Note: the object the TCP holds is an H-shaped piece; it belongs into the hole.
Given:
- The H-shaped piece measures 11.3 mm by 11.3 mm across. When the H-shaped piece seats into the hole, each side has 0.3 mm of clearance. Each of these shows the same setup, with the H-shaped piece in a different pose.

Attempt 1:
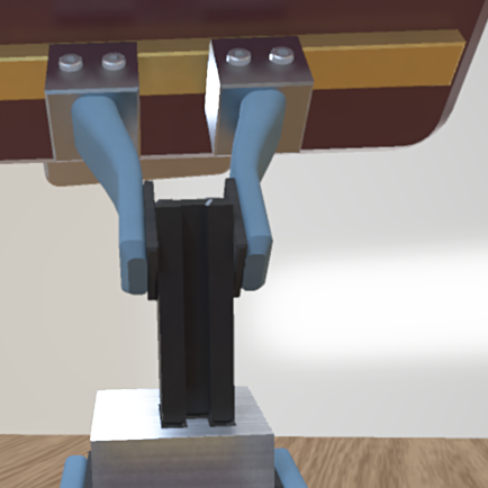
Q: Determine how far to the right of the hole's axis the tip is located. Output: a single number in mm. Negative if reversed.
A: 0
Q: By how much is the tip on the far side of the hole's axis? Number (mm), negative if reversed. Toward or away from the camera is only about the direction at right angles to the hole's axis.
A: 0
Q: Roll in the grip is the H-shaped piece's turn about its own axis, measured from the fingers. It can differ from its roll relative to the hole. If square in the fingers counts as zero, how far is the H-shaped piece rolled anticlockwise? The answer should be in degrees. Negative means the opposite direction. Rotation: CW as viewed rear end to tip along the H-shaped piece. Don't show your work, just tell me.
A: 0
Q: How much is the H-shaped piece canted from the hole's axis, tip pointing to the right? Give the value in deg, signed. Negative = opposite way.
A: 0
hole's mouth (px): (195, 414)
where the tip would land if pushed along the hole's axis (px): (195, 414)

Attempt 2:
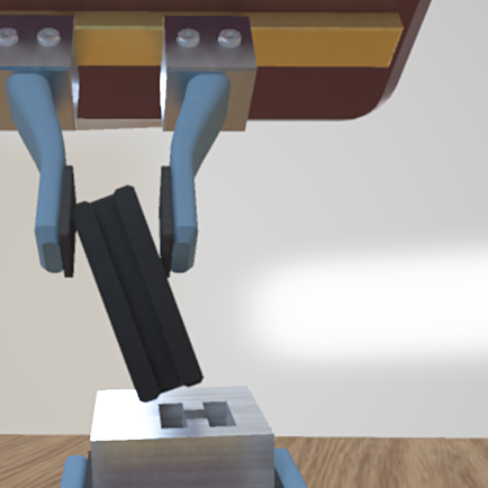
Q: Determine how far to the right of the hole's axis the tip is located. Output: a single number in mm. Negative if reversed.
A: -4
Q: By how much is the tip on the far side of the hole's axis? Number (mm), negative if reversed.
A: 6
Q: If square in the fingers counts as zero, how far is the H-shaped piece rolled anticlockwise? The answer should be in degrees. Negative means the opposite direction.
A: -1
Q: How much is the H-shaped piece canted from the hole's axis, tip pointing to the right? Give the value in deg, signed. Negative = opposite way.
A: 19
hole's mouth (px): (195, 414)
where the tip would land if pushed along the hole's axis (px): (172, 403)

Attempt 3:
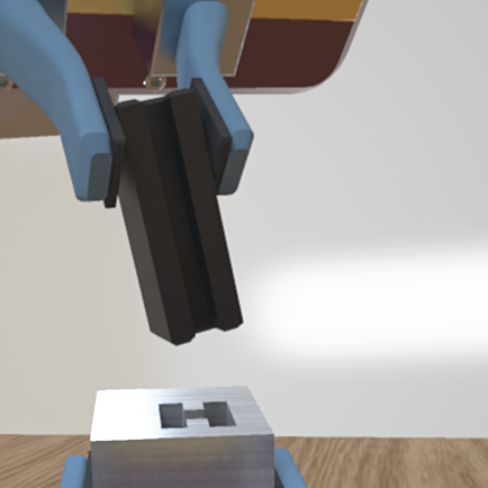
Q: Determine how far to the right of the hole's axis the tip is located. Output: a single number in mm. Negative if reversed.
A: 0
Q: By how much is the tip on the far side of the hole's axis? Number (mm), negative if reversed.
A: -6
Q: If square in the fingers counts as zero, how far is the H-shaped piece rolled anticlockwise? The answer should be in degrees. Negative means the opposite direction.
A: 0
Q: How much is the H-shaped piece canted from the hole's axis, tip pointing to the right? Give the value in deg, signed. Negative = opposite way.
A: 11
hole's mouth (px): (195, 414)
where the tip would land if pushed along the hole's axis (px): (197, 426)

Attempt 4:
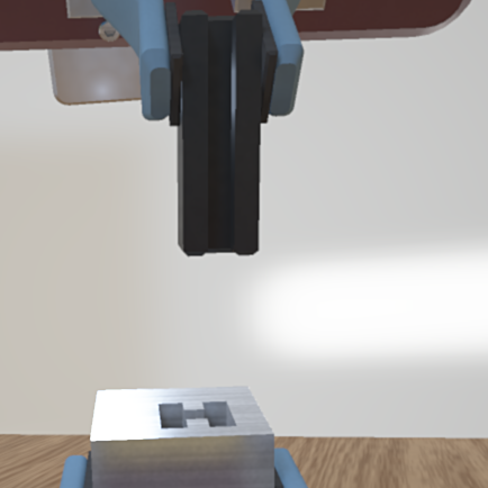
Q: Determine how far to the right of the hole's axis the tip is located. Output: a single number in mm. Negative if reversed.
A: 4
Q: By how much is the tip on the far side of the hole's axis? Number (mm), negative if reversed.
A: 0
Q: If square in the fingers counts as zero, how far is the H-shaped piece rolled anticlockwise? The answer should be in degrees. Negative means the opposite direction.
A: 0
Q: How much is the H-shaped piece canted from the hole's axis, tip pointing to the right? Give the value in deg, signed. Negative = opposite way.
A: -1
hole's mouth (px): (195, 414)
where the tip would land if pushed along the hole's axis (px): (218, 413)

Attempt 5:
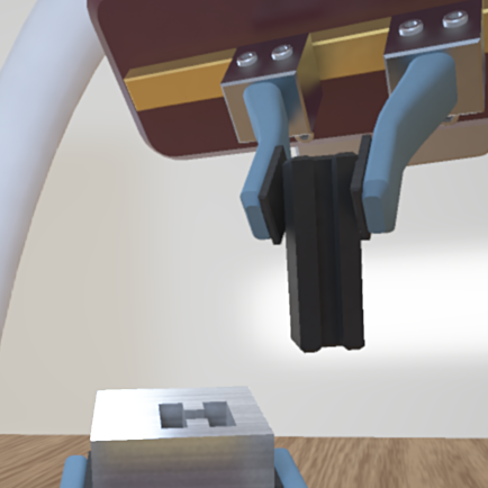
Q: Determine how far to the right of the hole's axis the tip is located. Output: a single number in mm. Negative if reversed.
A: 22
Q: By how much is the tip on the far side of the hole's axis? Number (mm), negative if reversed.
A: 21
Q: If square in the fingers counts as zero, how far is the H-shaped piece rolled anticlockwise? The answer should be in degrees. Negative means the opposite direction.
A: 25
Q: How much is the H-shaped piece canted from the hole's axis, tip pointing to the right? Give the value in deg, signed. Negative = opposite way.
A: 3
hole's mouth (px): (195, 414)
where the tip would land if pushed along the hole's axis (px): (325, 379)

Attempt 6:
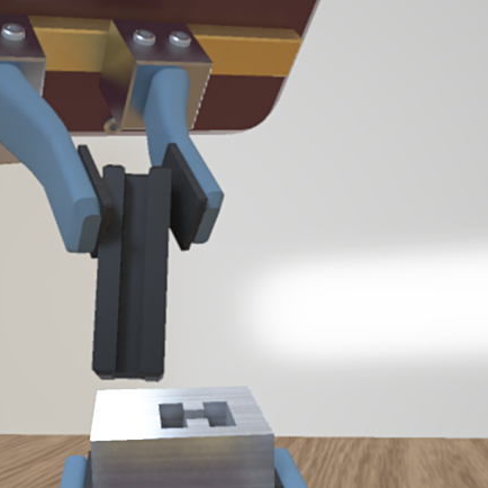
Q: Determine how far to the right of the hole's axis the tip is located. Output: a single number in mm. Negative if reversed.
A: -11
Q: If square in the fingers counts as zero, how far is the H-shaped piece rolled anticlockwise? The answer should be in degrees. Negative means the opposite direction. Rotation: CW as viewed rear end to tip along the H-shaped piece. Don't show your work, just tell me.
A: -22
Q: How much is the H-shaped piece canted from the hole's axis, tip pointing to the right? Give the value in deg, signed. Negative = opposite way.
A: -4
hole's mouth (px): (195, 414)
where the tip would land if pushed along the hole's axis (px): (130, 416)

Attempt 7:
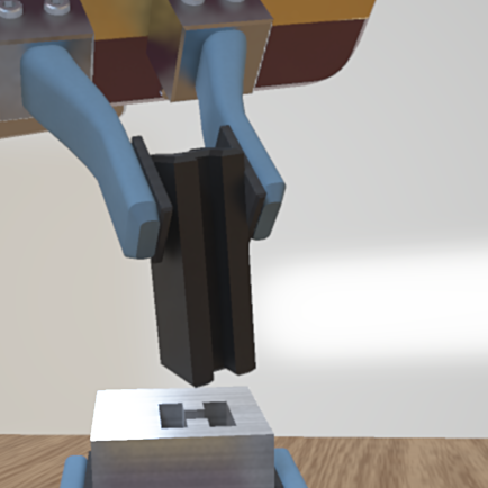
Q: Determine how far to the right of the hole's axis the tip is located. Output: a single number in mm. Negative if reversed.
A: 2
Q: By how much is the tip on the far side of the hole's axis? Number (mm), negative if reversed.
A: 0
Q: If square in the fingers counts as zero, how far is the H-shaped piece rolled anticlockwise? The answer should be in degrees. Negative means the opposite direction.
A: 8
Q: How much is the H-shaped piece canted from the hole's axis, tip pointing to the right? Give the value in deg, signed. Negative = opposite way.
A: 3
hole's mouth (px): (195, 414)
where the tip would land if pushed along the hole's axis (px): (208, 414)

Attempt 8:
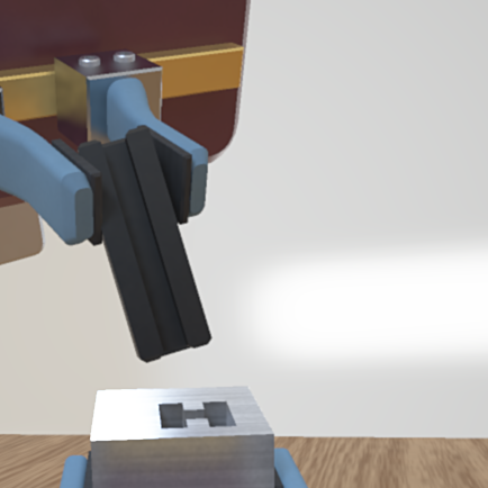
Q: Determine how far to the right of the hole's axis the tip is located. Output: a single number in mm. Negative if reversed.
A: -3
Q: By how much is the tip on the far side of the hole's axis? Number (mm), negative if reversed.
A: -2
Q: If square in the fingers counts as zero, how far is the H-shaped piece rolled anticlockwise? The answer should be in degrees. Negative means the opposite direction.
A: -21
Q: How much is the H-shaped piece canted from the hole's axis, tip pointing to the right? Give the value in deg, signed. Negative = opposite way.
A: 15
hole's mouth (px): (195, 414)
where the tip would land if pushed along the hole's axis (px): (175, 419)
